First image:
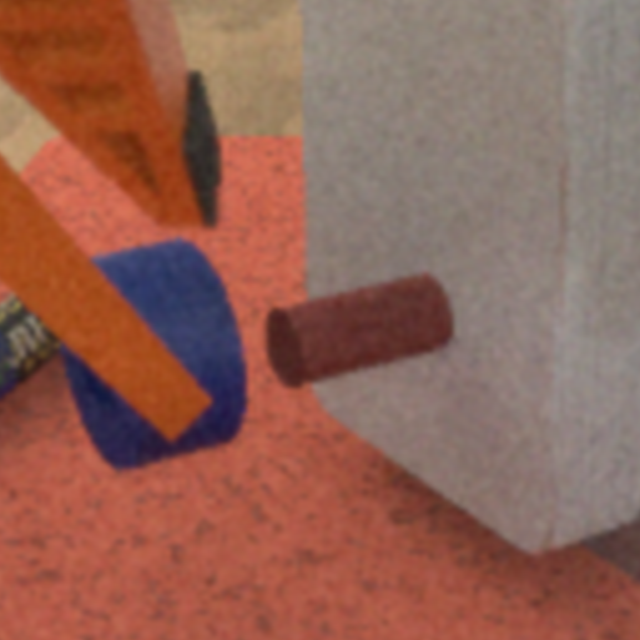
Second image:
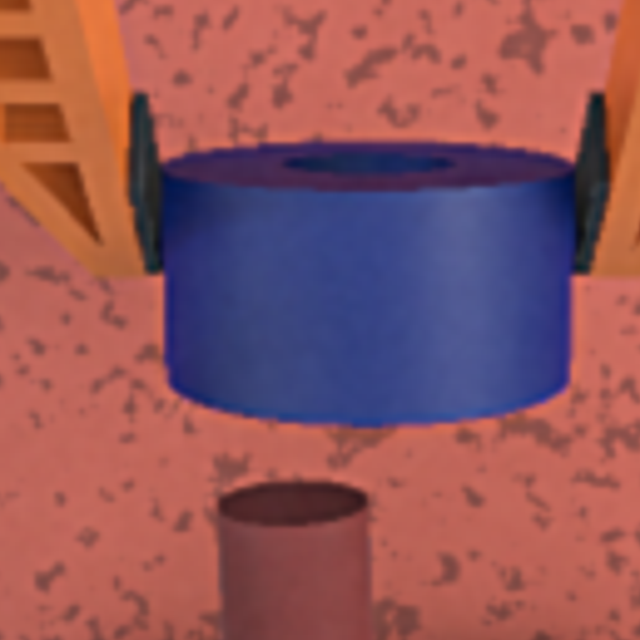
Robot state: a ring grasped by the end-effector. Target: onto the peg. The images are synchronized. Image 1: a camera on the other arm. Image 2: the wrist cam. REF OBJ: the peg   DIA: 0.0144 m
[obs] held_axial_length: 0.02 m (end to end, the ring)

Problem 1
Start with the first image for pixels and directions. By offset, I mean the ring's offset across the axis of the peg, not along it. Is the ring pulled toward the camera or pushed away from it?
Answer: pushed

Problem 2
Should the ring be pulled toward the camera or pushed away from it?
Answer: pulled

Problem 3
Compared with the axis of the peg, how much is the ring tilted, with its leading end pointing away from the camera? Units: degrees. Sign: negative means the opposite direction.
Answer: -2

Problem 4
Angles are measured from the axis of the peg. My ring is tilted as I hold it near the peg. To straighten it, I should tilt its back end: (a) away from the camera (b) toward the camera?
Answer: b
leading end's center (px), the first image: (200, 341)
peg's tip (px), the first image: (283, 348)
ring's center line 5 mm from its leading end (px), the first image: (174, 347)
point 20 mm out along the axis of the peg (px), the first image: (180, 374)
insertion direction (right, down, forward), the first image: [0.82, -0.20, 0.54]
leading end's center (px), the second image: (368, 377)
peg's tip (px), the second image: (292, 502)
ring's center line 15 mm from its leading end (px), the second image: (368, 214)
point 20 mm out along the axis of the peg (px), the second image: (284, 293)
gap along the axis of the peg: 12.3 mm
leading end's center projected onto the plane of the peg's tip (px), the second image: (372, 505)
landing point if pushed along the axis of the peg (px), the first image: (262, 326)
